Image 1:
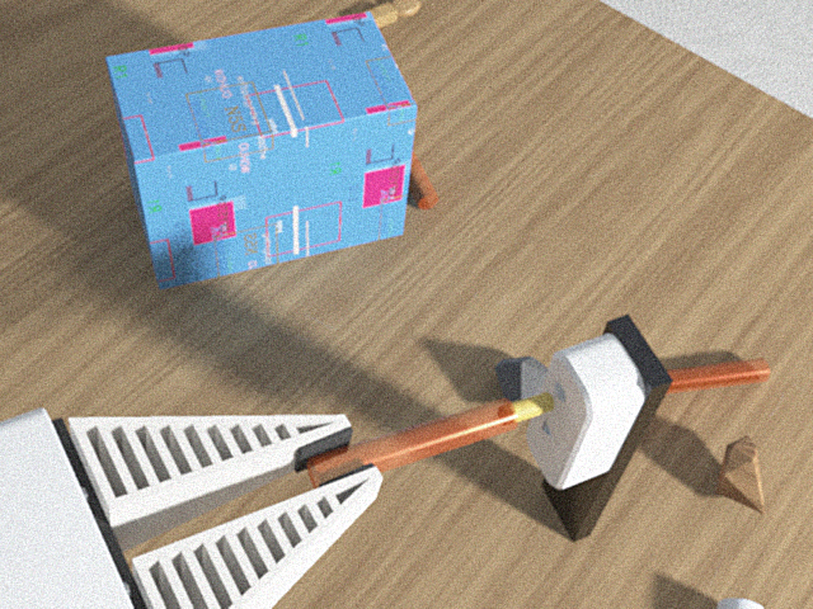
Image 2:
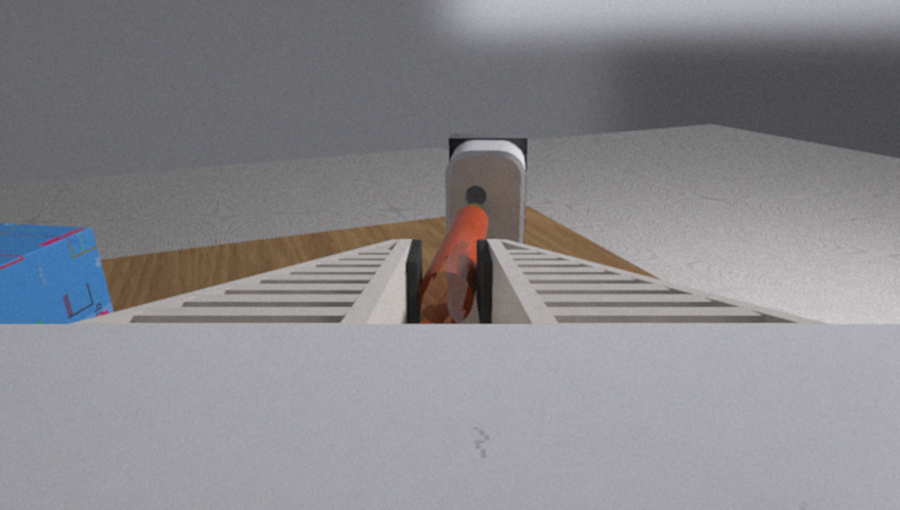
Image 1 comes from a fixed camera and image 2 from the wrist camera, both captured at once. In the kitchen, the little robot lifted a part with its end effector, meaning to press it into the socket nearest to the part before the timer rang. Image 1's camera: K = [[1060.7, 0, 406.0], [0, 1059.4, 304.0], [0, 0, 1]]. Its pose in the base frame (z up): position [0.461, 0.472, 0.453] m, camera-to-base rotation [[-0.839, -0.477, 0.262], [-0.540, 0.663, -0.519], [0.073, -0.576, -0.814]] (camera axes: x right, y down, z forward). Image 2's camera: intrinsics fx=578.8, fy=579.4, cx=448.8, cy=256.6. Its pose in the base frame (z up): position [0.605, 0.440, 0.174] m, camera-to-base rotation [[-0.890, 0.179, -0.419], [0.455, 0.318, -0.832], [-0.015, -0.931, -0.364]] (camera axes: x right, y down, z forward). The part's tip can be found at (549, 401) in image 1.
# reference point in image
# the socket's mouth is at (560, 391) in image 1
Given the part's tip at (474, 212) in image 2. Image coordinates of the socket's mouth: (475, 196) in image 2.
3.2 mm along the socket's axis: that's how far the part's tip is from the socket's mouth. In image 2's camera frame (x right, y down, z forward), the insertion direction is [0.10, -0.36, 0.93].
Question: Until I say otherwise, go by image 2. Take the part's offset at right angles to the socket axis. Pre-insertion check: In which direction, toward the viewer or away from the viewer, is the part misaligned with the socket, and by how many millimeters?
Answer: Away from the viewer, 5.5 mm
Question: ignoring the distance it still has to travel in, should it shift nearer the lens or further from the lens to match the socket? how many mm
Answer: nearer the lens, 5.5 mm
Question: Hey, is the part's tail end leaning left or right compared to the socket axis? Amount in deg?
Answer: 1.5 deg left
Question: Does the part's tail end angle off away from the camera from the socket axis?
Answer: No
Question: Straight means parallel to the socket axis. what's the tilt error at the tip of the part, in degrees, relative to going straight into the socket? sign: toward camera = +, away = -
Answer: -5.7°
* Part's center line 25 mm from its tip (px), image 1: (492, 419)
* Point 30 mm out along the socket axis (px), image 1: (489, 418)
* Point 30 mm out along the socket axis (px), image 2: (470, 220)
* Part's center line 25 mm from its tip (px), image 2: (469, 227)
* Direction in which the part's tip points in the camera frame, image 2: [0.11, -0.27, 0.96]
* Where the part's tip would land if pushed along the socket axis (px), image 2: (474, 210)
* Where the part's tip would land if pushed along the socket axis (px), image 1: (556, 398)
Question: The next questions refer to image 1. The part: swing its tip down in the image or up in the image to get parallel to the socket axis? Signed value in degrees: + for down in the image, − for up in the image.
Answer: -2.7
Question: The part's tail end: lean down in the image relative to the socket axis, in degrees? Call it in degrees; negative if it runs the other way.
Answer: -2.7
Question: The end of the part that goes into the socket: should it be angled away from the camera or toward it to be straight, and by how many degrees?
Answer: Toward the camera, 5.2°
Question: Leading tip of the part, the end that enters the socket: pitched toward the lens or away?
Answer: Away
